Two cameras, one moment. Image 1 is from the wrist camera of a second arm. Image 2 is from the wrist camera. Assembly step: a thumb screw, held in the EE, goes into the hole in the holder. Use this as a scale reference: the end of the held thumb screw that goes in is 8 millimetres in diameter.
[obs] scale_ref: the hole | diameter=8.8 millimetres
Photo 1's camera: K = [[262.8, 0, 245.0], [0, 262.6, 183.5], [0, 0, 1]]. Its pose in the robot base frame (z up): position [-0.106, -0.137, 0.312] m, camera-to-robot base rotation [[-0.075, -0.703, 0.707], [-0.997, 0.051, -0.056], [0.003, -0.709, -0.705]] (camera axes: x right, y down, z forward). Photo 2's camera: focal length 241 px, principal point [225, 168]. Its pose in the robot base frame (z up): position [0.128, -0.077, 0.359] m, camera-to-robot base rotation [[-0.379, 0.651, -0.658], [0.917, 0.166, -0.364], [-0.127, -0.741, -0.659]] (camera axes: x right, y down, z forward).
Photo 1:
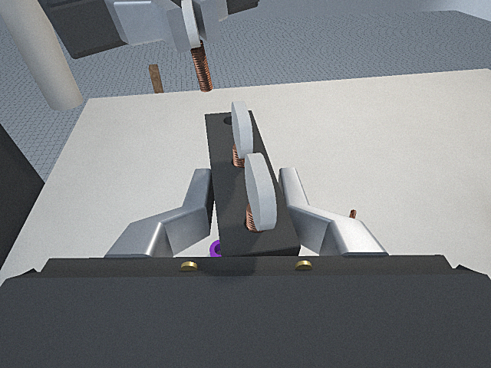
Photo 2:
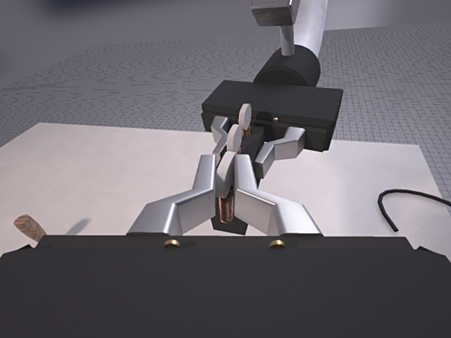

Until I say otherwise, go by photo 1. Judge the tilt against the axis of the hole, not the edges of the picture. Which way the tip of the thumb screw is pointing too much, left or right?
It points too much to the right.
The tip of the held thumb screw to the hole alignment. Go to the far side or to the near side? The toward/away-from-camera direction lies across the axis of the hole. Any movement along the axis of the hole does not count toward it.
near side
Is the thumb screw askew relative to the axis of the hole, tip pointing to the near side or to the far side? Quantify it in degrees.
far side, 3 degrees
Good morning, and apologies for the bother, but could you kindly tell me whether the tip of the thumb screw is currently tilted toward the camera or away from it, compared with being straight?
Away
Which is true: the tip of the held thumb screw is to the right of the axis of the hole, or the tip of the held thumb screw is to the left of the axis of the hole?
left
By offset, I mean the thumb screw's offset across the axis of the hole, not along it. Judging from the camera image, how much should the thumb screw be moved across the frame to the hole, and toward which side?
13 mm toward the right
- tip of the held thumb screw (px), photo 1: [206, 89]
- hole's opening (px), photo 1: [231, 120]
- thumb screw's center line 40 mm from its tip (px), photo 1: [189, 14]
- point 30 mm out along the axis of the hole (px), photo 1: [229, 63]
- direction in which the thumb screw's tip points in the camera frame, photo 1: [0.11, 0.65, 0.75]
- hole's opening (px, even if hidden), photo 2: [224, 186]
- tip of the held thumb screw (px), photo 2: [225, 217]
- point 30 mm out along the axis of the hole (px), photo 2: [218, 153]
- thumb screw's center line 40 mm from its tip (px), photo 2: [226, 167]
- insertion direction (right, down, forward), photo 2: [0.13, 0.75, 0.65]
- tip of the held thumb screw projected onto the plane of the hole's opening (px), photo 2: [226, 222]
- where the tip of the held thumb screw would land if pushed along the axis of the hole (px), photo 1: [207, 95]
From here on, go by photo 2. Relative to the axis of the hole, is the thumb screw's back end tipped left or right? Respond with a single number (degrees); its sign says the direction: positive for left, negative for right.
-7
